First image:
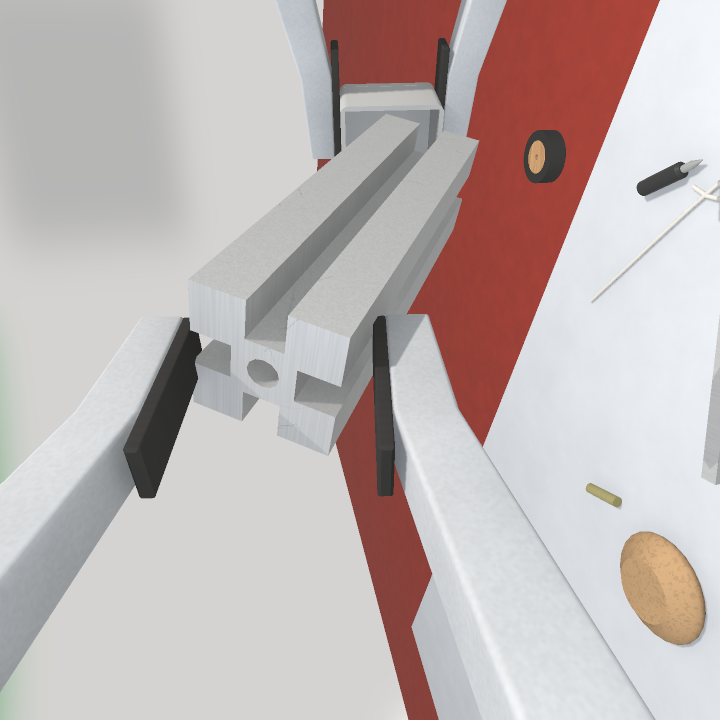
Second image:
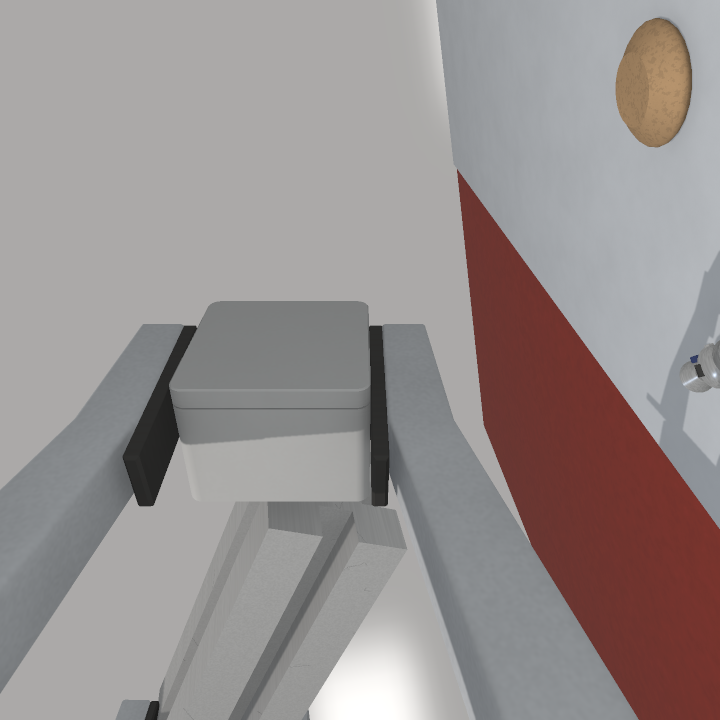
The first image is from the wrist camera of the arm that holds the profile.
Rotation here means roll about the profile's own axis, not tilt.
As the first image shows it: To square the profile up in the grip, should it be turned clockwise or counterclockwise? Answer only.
Counterclockwise
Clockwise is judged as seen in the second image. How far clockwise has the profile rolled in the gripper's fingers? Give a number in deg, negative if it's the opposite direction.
-10
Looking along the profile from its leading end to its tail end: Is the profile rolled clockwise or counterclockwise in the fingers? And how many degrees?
Counterclockwise, 10 deg
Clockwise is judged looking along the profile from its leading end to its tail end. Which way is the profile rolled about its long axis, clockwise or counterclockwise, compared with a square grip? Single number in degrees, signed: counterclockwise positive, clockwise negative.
10
